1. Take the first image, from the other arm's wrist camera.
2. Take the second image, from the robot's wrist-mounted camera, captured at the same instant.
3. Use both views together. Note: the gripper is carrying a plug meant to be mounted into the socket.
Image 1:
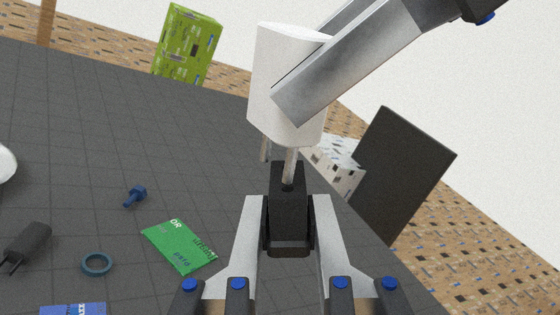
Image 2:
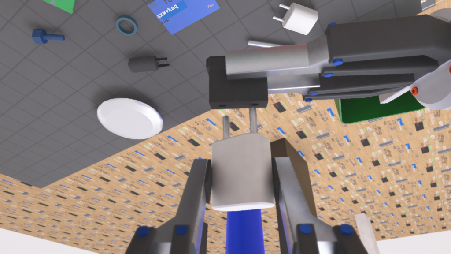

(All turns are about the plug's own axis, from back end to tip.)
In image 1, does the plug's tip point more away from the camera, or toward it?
Away

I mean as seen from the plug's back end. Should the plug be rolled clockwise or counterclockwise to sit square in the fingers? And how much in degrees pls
32 degrees clockwise

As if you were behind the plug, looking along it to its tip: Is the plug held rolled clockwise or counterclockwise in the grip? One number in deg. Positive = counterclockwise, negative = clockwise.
+32
